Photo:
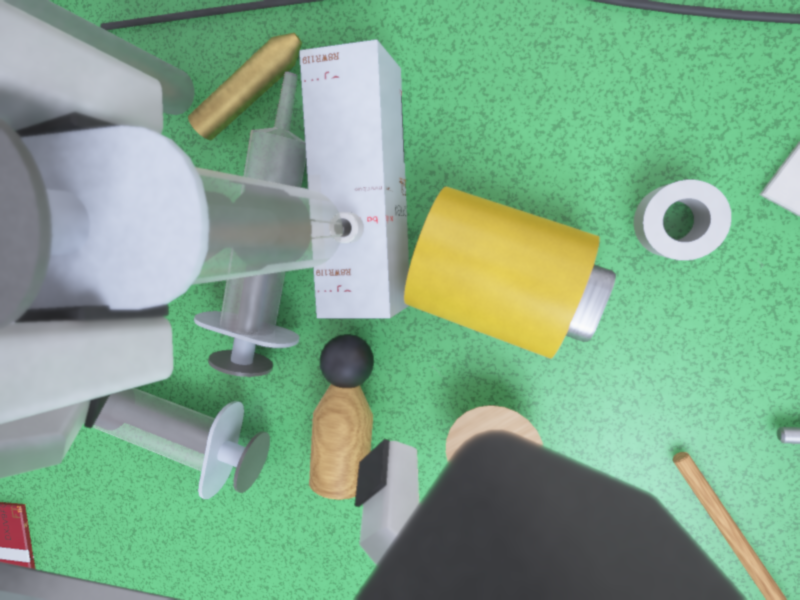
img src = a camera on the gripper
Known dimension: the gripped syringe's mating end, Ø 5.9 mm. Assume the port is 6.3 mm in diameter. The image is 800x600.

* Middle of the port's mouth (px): [342, 227]
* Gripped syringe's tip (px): [337, 229]
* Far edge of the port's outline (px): [333, 227]
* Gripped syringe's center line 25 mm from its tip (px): [303, 228]
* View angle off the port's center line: 20°
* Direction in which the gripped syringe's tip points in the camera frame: [0.26, -0.12, 0.96]
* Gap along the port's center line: 2.3 mm
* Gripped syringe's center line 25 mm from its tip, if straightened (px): [304, 230]
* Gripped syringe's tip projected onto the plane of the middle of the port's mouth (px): [339, 229]
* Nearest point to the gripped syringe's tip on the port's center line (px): [340, 227]
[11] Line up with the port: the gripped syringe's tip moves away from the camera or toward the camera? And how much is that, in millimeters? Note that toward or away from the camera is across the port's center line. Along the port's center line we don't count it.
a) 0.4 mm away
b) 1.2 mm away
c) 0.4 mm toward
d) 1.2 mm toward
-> d
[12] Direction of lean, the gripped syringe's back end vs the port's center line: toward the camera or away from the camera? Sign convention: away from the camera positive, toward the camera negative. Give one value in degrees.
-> 1
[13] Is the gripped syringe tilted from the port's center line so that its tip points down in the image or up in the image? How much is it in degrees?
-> 1° down
